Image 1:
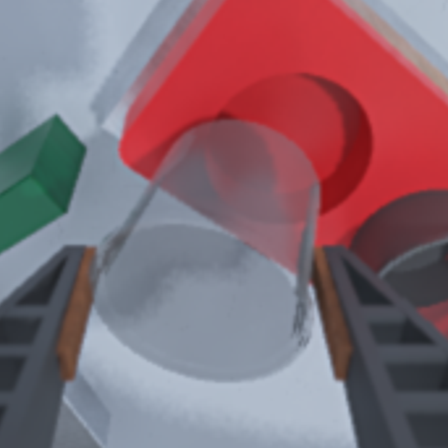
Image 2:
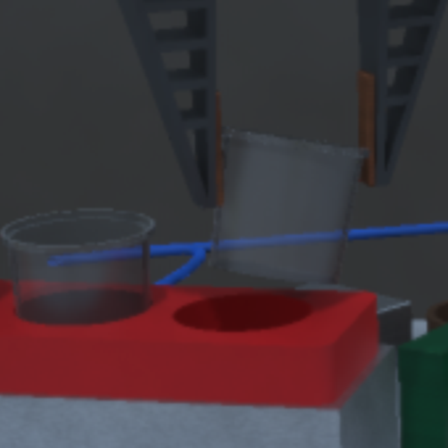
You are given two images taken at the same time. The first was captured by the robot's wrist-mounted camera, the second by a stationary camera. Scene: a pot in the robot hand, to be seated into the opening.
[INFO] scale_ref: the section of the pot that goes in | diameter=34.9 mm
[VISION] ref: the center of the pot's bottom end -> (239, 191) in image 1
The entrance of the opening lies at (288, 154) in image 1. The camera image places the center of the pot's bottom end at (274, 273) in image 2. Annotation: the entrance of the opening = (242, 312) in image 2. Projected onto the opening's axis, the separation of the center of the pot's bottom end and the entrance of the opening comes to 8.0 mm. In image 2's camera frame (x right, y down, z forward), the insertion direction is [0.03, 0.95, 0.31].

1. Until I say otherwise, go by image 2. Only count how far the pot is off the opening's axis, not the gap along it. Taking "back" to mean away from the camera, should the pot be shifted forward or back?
forward

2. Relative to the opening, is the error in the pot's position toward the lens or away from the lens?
Away from the lens
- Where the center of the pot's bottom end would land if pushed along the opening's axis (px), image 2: (275, 302)
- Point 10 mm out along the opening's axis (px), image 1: (293, 177)

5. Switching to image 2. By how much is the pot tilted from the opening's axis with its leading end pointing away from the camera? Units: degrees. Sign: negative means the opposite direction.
-10

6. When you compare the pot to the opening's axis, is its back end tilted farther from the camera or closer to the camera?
Farther
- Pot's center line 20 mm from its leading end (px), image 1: (218, 250)

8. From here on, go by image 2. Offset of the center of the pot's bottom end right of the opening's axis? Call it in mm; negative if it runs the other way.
8.9
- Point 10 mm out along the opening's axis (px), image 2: (240, 275)

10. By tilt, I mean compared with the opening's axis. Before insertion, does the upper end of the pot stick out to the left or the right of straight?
right
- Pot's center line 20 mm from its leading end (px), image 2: (285, 199)
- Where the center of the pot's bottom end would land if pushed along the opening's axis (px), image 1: (237, 173)

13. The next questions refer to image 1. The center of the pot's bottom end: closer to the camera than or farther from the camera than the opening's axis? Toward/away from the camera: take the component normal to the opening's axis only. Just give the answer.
Farther

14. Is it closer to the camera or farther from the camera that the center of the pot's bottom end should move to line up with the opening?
Closer
